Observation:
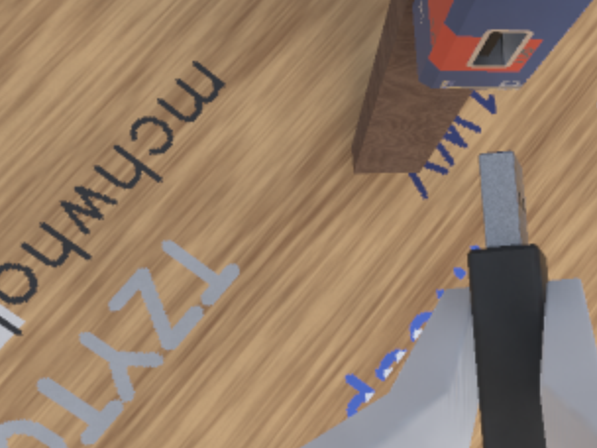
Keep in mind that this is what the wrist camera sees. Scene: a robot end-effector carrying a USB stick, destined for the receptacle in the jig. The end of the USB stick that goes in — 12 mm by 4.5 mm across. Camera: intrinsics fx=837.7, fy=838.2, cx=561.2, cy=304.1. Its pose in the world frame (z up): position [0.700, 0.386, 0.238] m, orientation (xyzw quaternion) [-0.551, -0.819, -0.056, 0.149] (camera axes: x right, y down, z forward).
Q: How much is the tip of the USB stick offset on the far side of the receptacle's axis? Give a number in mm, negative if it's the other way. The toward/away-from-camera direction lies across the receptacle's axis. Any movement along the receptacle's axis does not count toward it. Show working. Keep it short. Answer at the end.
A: Tip at x=501, y=161, receptacle at x=498, y=49
Gap along the axis ≈ 15.0 mm
Pushed straight in, it lands at x=491, y=49
Its miss has a component of 1.1 px nearer to the camera
Scale that way ≈ 2.71 px/mm
Offset = 1.1 / 2.71 = 0.4 mm
Answer: -0.4

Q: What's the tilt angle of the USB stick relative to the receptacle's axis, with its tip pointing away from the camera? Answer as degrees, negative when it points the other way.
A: -1

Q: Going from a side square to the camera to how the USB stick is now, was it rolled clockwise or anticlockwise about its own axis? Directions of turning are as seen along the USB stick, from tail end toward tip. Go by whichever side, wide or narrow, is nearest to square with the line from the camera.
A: Anticlockwise

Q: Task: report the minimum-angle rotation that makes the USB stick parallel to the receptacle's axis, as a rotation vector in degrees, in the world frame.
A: [0, -1, 0]

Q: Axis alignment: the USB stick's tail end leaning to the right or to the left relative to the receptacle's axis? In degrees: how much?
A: 0°

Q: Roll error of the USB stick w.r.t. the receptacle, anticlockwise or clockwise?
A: Anticlockwise

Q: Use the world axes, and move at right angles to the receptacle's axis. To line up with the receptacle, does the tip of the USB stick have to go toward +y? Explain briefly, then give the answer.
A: Move to the right ≈ 0.9 mm, along [-0.43, 0.86, 0.26]
Move further from the camera ≈ 0.4 mm, along [-0.12, 0.23, -0.97]
y: 0.9 × 0.86 + 0.4 × 0.23 = 0.9 mm
Answer: Yes

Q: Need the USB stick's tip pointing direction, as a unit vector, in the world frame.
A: [-0.89, -0.45, 0.02]

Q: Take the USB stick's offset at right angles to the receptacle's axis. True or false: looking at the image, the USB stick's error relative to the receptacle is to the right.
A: False

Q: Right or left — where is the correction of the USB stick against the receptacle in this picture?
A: Right

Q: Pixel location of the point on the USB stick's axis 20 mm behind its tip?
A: x=513, y=313

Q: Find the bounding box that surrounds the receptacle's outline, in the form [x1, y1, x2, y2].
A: [471, 31, 528, 66]

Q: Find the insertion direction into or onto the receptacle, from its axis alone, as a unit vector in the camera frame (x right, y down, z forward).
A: [-0.09, -1.00, 0.05]

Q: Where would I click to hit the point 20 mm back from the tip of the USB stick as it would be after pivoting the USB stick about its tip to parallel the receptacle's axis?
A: x=513, y=313
